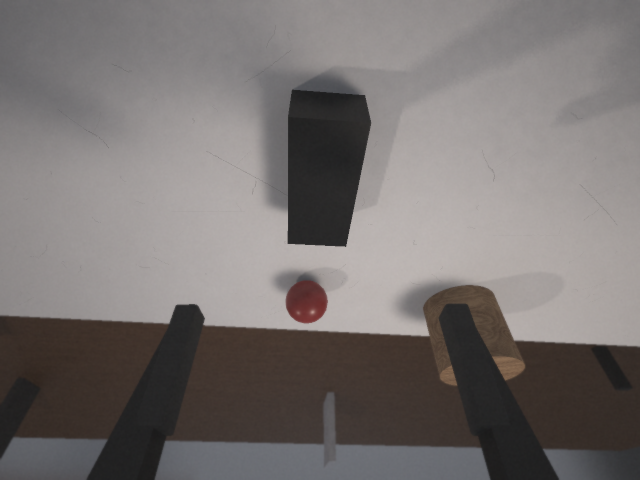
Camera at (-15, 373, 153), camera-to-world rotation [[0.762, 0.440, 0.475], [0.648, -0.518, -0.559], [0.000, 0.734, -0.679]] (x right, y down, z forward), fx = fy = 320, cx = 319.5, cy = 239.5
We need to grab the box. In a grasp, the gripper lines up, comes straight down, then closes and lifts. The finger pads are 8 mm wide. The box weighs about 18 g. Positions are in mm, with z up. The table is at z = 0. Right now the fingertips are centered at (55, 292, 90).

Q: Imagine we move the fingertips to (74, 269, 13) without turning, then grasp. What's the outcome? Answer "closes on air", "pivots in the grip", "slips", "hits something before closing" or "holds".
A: holds

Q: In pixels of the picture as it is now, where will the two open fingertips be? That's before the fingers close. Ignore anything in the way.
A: (246, 224) and (395, 224)

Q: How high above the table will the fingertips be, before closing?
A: 13 mm
